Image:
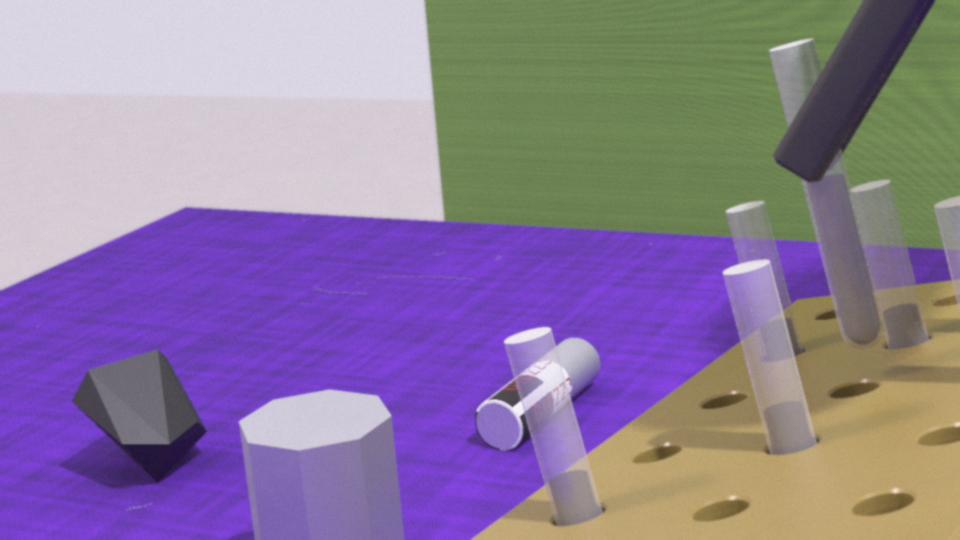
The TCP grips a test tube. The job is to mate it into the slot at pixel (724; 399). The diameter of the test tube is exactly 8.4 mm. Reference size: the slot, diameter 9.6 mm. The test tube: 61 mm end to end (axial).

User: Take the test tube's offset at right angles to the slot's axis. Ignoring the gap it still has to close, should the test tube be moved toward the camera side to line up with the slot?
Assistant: No
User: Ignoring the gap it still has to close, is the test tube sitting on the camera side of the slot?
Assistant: Yes
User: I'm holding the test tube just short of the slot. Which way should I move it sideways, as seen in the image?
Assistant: Left.
